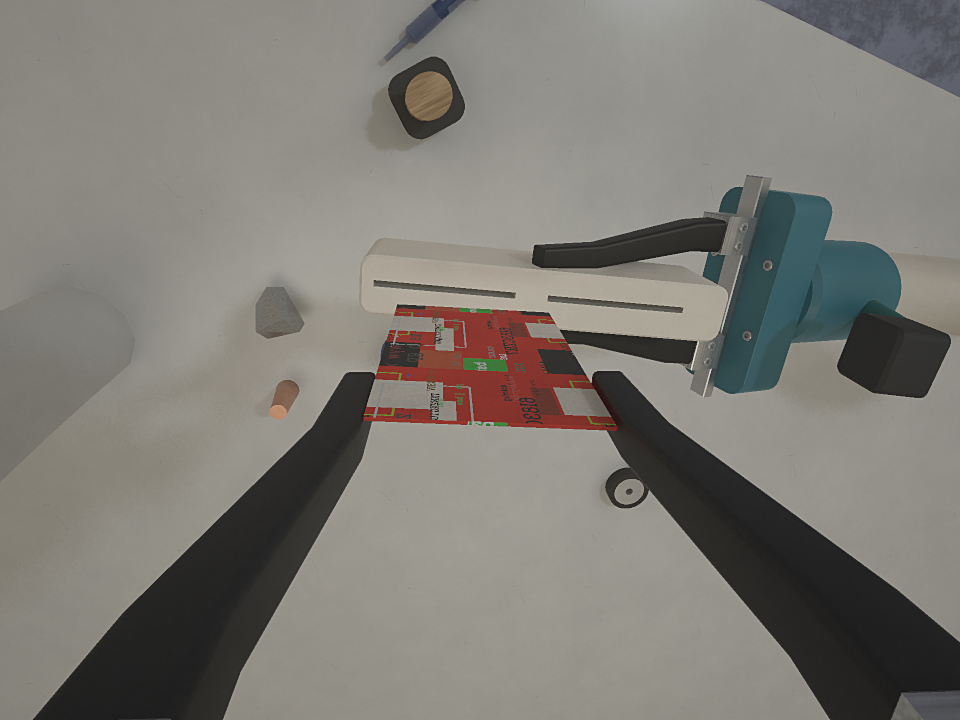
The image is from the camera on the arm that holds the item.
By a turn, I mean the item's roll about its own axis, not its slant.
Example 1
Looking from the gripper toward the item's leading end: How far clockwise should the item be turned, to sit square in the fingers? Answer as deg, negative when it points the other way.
-3.2
